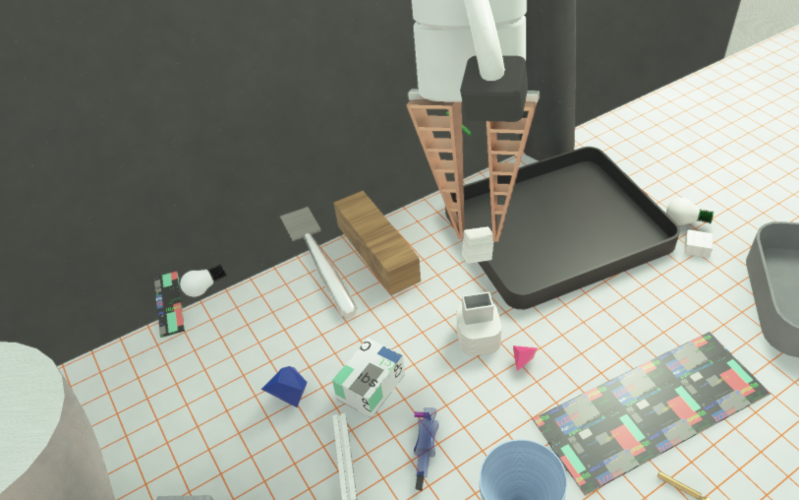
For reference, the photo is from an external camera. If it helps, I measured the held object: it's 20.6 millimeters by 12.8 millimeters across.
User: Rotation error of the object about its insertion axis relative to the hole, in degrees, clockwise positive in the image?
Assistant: -8
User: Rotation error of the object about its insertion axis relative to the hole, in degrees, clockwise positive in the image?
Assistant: -8
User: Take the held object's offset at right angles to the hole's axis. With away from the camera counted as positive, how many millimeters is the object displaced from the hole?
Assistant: 5.5 mm
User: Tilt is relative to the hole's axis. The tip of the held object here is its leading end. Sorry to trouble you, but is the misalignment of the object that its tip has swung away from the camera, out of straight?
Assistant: No
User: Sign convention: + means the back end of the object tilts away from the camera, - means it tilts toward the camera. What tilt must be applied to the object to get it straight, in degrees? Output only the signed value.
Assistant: -11
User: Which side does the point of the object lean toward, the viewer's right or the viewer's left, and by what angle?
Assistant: The viewer's left, 4°
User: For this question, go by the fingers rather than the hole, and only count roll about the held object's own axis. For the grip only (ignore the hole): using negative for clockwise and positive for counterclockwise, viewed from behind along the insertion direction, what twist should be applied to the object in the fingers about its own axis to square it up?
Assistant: -32°
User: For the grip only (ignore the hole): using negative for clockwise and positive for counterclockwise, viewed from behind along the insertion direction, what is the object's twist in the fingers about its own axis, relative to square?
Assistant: 32°
